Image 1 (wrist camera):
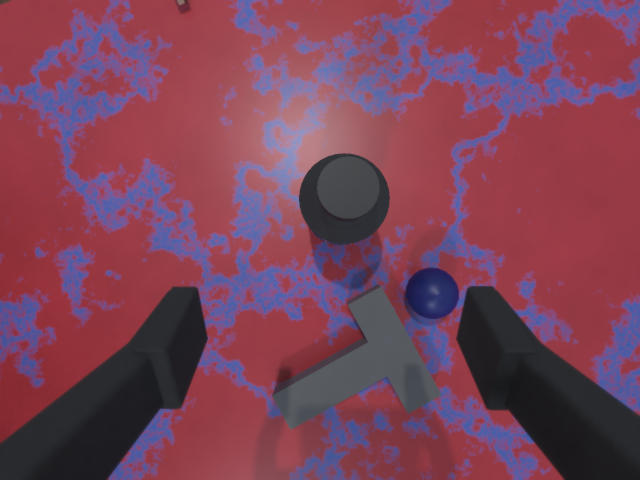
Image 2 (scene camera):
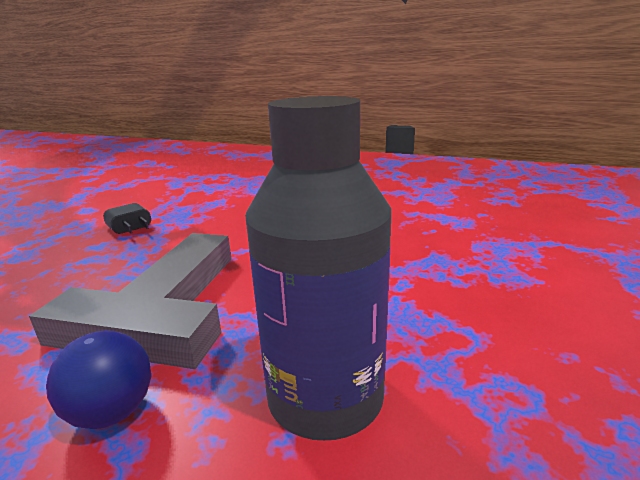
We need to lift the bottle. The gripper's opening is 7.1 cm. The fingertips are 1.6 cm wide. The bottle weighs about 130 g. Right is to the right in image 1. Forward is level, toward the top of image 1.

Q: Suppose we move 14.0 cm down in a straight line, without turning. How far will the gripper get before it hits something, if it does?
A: All the way
